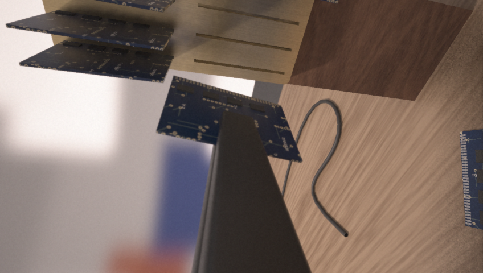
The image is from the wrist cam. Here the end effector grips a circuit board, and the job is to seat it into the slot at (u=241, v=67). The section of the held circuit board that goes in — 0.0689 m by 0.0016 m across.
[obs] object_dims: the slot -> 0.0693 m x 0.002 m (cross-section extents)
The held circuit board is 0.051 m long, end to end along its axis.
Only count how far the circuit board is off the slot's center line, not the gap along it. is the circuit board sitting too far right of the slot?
no
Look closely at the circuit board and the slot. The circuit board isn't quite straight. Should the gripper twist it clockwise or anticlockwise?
anticlockwise
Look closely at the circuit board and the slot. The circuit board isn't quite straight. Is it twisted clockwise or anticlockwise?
clockwise
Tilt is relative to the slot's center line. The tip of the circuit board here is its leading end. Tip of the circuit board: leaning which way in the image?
Right
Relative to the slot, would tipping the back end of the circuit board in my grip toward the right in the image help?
Yes
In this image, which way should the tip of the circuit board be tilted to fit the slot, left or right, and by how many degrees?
Left, 2.7 degrees
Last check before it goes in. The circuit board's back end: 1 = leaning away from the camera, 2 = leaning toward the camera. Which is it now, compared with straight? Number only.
1
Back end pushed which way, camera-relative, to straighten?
Toward the camera.
